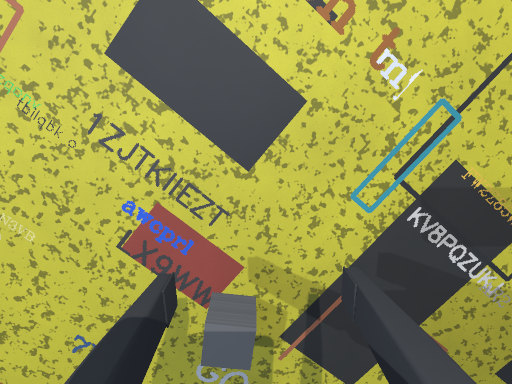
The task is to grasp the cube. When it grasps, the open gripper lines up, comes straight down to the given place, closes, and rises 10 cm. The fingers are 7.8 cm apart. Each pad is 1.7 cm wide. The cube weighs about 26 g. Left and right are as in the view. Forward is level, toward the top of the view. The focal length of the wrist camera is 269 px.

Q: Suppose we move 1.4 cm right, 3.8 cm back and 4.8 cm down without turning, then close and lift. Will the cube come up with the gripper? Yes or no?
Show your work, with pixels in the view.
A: Open fingertips: (220, 297) and (335, 293)
Their height above the table: 0.6 cm
Way in: a finger hits the cube at (214, 323).
Answer: No

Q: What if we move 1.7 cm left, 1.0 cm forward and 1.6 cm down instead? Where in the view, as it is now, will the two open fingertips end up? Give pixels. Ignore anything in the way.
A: (150, 253) and (300, 248)

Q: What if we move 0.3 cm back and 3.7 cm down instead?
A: (192, 258) and (321, 253)
